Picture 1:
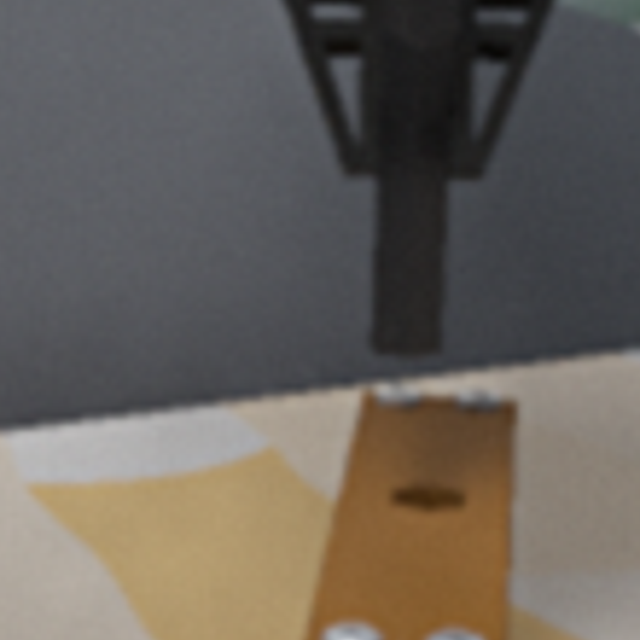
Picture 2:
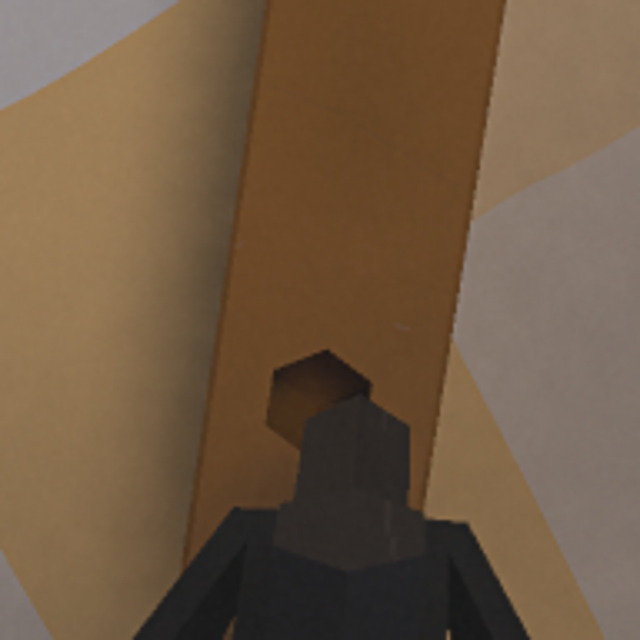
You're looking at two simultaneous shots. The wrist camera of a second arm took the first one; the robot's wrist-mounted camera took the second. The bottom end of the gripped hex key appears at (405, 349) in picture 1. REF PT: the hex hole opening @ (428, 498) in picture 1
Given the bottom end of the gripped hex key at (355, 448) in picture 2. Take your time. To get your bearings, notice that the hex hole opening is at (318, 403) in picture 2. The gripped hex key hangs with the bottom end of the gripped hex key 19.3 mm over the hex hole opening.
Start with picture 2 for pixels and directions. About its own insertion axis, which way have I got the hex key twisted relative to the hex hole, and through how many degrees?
Counterclockwise, through 4 degrees.
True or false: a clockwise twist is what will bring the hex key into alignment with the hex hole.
True
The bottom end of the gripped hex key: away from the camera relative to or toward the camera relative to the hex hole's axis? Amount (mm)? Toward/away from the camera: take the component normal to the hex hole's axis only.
Toward, 5 mm
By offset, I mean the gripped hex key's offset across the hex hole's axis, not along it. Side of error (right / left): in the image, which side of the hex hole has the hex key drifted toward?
Right
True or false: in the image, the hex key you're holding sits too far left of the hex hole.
False
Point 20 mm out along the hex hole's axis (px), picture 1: (435, 332)
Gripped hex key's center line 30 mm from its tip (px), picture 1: (415, 86)
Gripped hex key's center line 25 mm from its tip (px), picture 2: (341, 623)
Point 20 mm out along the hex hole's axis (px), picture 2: (304, 512)
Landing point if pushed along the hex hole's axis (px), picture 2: (363, 351)
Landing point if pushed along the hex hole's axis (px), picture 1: (399, 511)
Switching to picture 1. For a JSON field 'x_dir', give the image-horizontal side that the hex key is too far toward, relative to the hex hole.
left
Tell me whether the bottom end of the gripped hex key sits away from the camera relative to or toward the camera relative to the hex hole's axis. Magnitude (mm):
Toward, 5 mm
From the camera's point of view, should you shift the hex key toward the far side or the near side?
The far side
